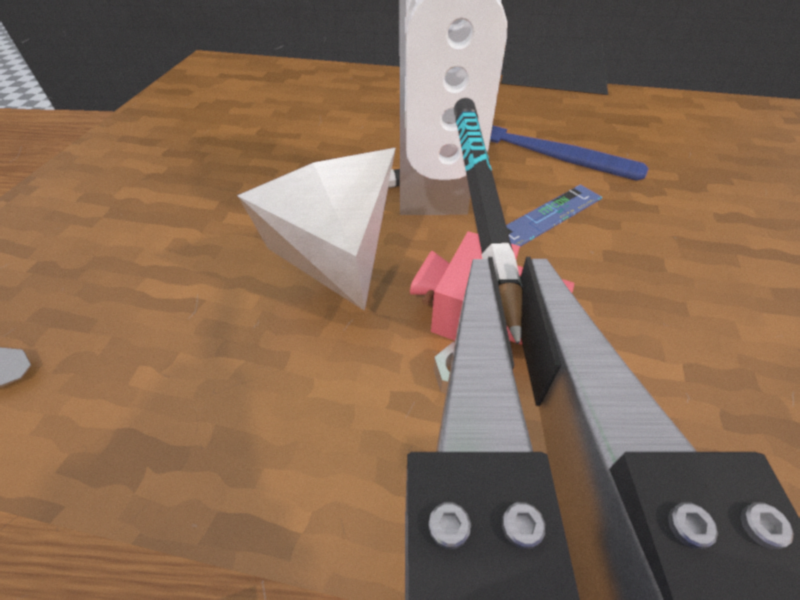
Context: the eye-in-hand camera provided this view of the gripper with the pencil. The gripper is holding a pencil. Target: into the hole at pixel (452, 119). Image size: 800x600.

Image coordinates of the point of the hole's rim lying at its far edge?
(454, 128)

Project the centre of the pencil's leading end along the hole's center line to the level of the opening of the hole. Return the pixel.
(458, 77)

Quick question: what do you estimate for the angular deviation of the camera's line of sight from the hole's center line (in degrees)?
27°

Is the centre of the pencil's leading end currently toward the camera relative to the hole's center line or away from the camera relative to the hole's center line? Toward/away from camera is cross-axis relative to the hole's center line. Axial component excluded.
Toward

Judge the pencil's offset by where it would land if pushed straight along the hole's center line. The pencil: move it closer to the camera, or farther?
Farther

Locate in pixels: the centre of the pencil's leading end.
(464, 107)

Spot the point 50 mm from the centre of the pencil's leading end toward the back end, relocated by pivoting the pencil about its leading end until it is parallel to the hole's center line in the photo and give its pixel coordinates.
(482, 196)

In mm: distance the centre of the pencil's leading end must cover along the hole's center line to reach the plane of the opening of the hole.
23.5 mm

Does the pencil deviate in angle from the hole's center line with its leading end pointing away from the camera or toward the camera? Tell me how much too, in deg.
0°

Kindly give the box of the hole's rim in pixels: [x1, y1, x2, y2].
[441, 109, 462, 129]

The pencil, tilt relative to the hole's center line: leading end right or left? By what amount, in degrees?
Left, 1°

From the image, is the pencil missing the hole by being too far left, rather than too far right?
No

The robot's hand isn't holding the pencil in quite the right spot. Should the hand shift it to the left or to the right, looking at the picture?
It should shift it to the left.

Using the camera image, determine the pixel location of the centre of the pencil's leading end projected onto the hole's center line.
(457, 150)

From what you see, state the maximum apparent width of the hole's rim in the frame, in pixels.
22 px

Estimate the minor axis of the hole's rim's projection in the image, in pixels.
20 px

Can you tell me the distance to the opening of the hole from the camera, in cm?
19.0 cm
